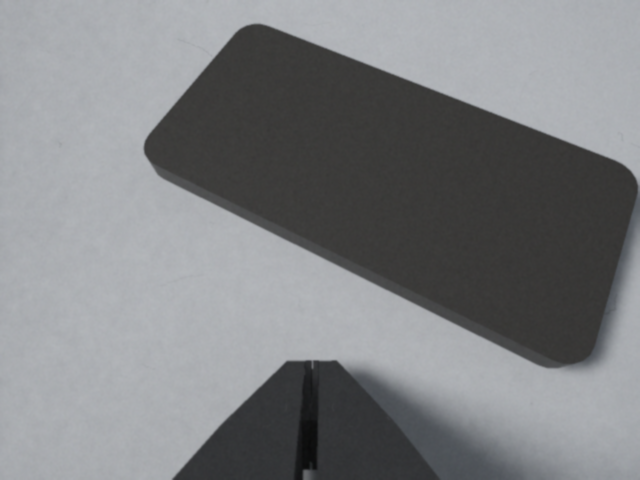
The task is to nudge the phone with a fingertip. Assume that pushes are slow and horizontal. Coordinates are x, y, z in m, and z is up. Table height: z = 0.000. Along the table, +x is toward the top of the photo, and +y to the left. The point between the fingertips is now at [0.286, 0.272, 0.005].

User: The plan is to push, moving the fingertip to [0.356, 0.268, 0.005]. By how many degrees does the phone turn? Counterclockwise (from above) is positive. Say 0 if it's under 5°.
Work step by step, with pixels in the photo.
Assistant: The push goes from [312, 380] to [324, 176].
In the photo, it goes mostly up.
The center of mass is at [382, 169].
The push's line passes left of the center of mass.
Pushing up, left of the center of mass, turns it clockwise.
Answer: -19
